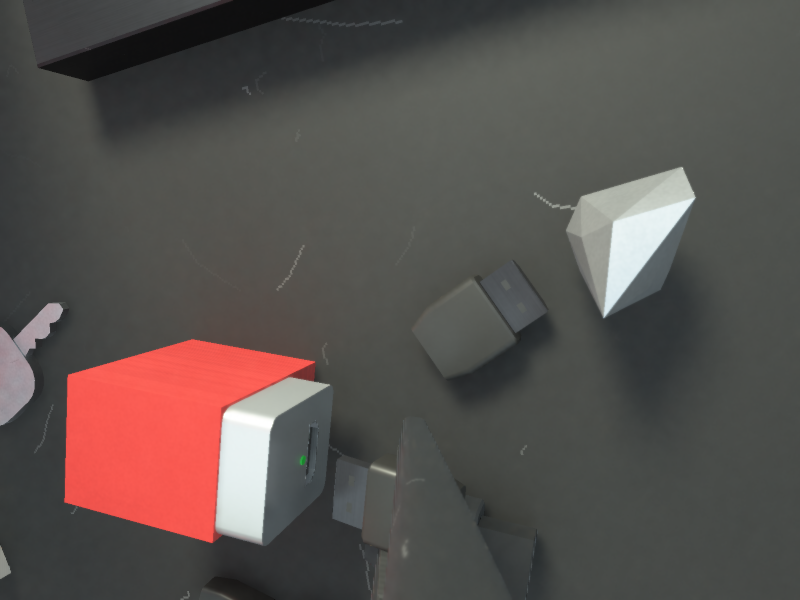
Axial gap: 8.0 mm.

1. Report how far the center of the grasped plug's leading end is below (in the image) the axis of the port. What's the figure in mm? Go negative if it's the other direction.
+5.6
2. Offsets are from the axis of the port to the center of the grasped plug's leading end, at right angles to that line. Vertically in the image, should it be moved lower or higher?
Higher
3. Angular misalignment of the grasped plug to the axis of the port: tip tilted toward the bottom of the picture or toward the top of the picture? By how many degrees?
Up, 5°
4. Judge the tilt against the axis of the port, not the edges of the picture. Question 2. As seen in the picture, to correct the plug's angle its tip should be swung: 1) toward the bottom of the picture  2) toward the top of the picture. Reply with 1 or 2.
1
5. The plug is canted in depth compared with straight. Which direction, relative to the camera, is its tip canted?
Away from the camera
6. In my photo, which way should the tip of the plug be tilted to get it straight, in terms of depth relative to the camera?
Toward the camera
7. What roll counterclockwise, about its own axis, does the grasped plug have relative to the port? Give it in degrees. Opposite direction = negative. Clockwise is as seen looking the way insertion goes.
+1
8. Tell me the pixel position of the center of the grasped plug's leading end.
(339, 485)
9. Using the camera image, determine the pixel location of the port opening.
(312, 452)
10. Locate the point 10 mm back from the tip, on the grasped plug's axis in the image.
(378, 498)
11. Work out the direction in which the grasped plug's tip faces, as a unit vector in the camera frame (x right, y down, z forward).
[-0.88, -0.17, 0.44]
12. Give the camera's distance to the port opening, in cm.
15.7 cm
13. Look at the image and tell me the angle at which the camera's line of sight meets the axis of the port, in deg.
69°
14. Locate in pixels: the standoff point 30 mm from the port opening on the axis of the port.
(440, 480)
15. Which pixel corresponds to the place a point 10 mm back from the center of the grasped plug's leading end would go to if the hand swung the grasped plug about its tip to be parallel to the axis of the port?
(381, 495)
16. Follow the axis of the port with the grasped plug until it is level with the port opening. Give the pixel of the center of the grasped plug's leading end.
(306, 477)
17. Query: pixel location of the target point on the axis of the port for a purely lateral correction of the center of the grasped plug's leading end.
(344, 459)
